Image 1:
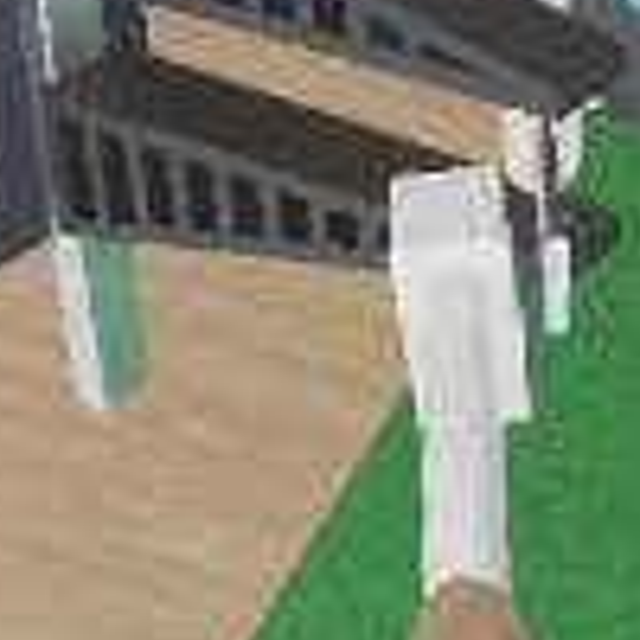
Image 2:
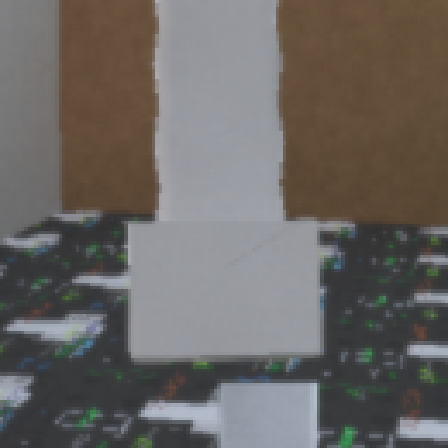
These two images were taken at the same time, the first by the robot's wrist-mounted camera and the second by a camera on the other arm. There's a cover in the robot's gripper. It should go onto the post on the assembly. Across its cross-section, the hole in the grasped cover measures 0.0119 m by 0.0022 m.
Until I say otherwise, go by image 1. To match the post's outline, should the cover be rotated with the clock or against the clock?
with
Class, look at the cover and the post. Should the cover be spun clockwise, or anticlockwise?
clockwise
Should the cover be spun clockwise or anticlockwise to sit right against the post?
clockwise
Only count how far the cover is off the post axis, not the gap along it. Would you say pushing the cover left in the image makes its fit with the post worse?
Yes
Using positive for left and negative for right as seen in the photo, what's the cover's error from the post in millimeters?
+10 mm
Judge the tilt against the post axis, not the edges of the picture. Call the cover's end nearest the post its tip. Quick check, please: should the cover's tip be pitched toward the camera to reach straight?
Yes
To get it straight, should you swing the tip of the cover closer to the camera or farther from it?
closer
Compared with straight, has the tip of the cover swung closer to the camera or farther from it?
farther
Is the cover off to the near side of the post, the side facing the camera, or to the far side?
near
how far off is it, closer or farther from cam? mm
closer, 5 mm
